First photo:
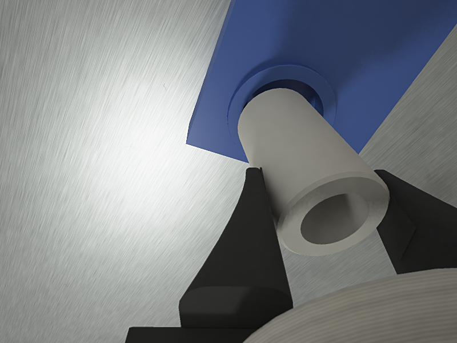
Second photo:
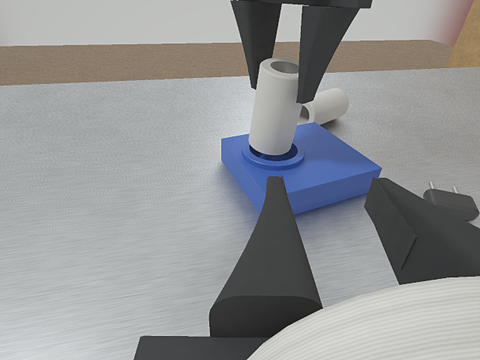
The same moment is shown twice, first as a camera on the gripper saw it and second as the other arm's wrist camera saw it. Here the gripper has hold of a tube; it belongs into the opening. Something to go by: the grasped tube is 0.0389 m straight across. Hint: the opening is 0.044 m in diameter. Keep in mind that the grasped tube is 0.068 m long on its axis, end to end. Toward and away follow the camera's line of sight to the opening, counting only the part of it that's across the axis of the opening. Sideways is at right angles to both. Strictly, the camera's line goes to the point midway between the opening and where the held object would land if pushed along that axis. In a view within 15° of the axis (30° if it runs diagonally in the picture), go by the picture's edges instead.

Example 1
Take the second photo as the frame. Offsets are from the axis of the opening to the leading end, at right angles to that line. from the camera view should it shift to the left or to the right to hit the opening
to the right
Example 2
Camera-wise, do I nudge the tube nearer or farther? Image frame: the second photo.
nearer
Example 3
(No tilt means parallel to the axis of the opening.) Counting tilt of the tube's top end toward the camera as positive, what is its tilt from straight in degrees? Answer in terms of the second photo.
6°
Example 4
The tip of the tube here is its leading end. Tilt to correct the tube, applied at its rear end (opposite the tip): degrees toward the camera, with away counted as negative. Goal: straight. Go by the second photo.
-6°
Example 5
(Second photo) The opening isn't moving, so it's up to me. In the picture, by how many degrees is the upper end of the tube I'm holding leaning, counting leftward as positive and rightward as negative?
-5°
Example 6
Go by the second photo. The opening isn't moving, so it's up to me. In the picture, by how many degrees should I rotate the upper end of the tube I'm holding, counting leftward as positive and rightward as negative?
5°
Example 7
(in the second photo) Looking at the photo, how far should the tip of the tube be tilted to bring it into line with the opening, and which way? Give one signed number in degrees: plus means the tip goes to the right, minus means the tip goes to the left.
5°
